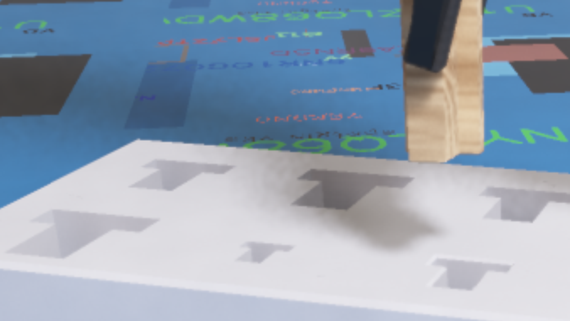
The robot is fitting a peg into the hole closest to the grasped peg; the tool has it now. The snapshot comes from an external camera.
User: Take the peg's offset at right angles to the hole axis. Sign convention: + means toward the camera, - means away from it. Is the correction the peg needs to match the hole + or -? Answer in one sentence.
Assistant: The correction is +.
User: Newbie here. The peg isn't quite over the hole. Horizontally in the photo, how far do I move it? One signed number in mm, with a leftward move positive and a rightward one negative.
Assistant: -4.9 mm
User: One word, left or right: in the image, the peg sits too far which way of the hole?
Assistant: left
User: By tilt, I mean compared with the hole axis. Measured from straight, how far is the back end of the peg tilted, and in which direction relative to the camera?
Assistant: 7°, away from the camera
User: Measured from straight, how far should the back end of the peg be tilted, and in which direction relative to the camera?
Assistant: 7°, toward the camera
